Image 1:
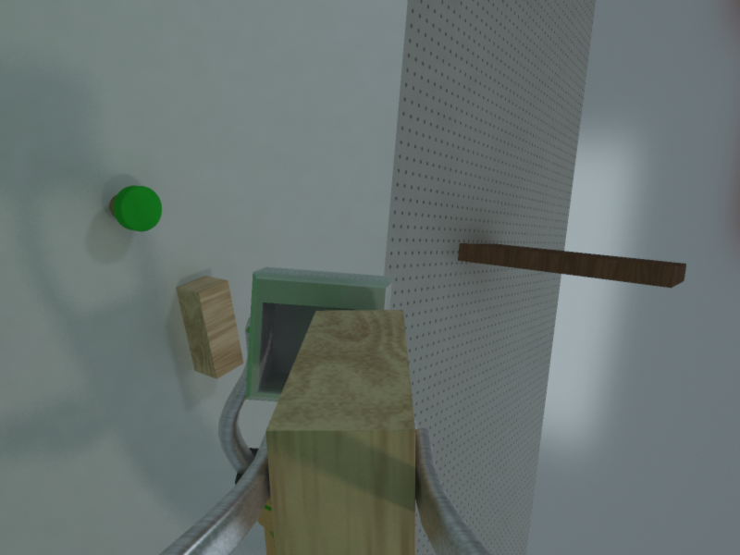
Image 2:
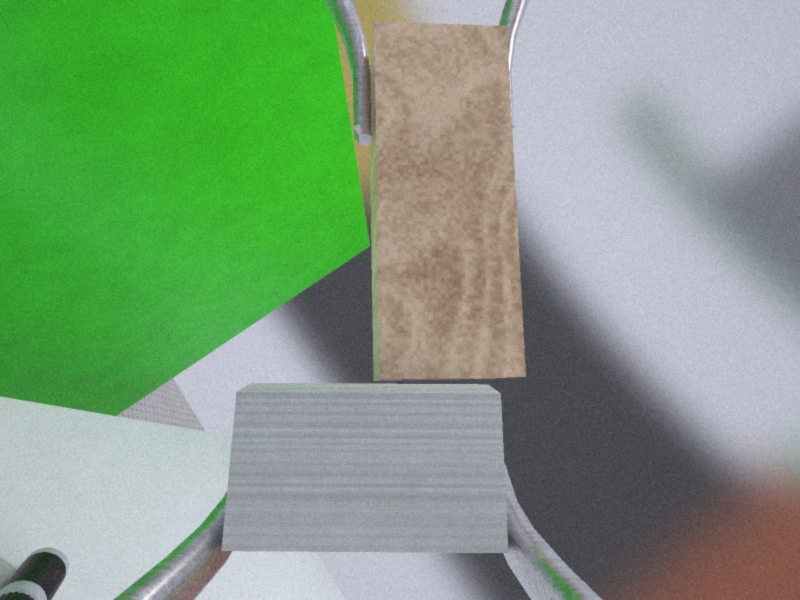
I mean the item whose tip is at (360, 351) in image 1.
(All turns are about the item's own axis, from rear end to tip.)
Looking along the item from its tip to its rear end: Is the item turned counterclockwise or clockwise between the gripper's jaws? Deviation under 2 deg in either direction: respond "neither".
Clockwise
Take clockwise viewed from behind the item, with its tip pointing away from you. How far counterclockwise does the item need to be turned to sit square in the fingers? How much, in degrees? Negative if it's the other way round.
-3
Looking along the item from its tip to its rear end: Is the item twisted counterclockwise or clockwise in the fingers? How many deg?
3 deg clockwise
